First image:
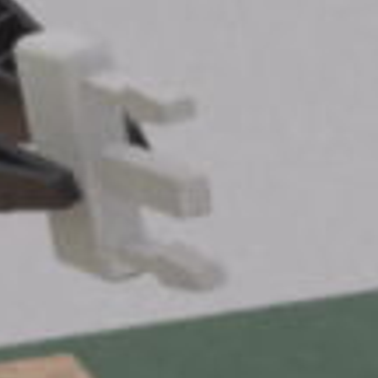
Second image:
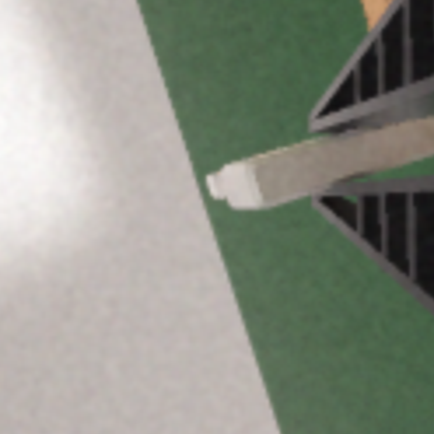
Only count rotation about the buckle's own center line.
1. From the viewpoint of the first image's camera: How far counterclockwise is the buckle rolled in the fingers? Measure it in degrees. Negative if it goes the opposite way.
-16

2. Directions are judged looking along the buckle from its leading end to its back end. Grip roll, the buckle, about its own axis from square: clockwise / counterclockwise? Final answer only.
Clockwise

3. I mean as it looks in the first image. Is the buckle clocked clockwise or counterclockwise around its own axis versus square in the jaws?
Clockwise

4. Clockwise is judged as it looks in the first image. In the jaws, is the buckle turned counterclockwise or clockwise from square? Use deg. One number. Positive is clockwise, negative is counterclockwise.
16
